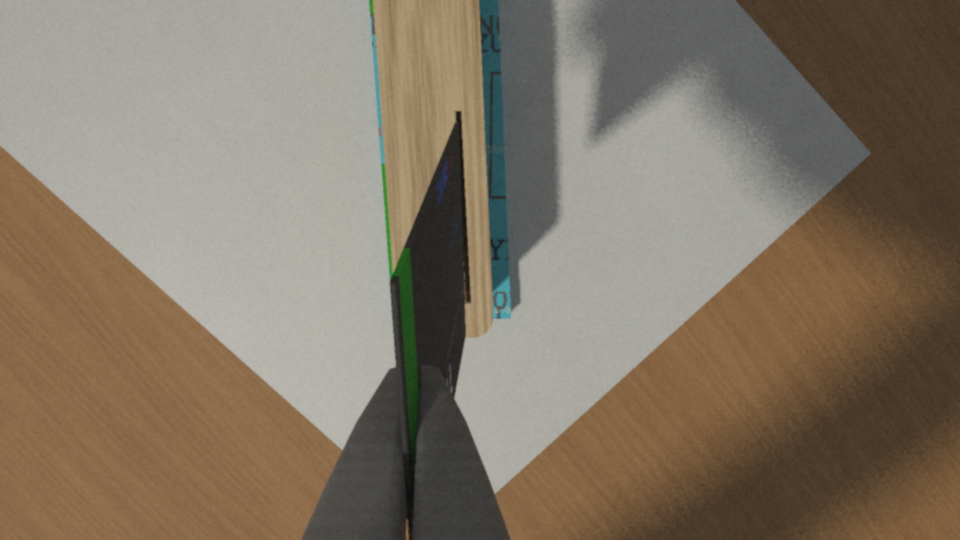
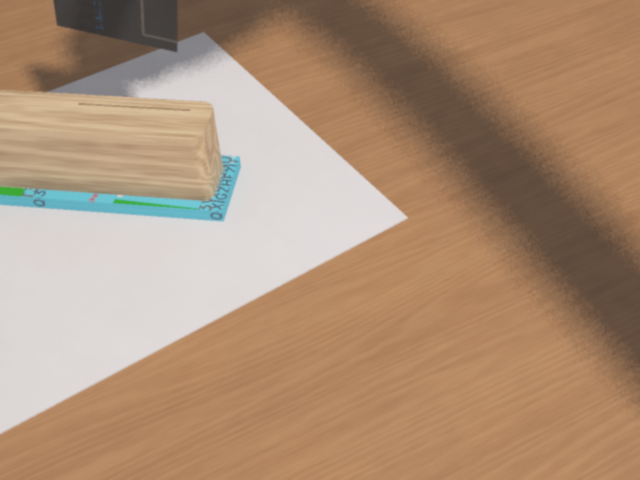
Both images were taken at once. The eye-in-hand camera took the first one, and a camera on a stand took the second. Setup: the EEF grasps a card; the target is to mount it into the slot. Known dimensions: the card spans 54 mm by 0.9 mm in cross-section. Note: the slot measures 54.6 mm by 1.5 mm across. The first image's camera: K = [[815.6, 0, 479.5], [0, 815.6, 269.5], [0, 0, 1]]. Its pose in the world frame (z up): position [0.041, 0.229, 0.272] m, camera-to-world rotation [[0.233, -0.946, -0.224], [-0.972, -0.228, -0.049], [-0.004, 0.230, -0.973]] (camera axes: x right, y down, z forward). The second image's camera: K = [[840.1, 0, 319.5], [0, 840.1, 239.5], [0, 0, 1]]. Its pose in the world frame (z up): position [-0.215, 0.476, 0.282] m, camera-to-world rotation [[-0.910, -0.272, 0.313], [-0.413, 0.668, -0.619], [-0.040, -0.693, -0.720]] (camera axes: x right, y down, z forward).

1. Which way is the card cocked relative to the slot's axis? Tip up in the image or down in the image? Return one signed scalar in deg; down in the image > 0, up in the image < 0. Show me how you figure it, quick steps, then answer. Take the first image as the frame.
Tip at (460, 234)
50 mm back along its center line: (435, 334)
If it were straight, that would be at (453, 286)
The difference has a component of 49.5 px down in the image
At about 5.33 px/mm, that's 49.5 / 5.33 = 9.3 mm
Its tail end leans asin(9.3 / 50) = 11° that way, so its tip points up in the image
Final answer: -11
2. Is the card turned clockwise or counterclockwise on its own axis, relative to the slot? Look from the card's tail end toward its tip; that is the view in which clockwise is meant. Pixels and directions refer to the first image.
clockwise
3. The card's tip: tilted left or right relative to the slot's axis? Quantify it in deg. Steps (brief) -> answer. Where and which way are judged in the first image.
Tip at (460, 234)
50 mm back along its center line: (435, 334)
If it were straight, that would be at (453, 286)
The difference has a component of 18.4 px left
At about 5.54 px/mm, that's 18.4 / 5.54 = 3.3 mm
Its tail end leans asin(3.3 / 50) = 4° that way, so its tip points right
Final answer: 4 degrees right
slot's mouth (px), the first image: (463, 209)
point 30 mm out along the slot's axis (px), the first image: (460, 228)
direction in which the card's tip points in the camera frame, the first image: [0.07, -0.41, 0.91]
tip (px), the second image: (117, 38)
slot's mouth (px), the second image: (133, 106)
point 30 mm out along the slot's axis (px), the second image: (120, 51)
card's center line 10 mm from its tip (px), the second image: (115, 20)
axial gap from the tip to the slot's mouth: 36.6 mm
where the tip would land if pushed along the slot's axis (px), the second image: (133, 106)
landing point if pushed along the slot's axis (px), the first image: (464, 209)
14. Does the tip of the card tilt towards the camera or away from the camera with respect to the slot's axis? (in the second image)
away
